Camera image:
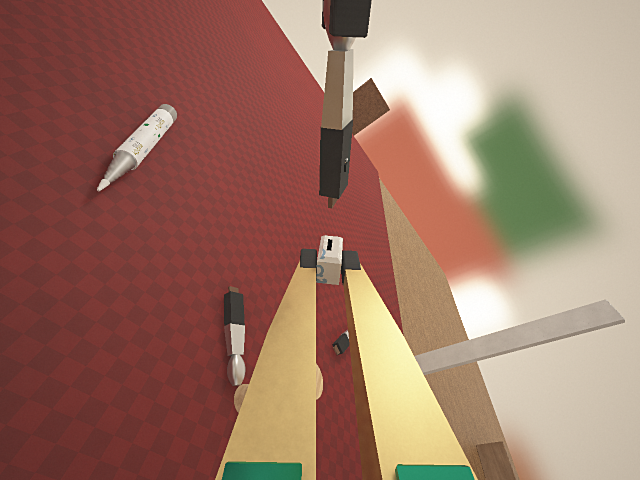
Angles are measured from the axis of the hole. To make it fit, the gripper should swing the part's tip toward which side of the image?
Left
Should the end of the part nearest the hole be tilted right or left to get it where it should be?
left
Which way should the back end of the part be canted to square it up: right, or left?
It should be canted right.
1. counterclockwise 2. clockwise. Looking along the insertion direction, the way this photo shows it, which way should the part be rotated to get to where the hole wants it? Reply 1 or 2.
1
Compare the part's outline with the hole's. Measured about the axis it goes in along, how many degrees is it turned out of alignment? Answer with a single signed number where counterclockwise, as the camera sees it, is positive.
-14 degrees
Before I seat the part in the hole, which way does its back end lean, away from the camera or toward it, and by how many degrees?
Toward the camera, by 4 degrees.
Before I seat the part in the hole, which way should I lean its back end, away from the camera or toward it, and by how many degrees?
Away from the camera, by 4 degrees.
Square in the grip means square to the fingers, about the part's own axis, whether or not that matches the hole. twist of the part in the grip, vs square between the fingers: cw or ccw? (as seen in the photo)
cw
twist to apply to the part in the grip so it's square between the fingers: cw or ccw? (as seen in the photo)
ccw
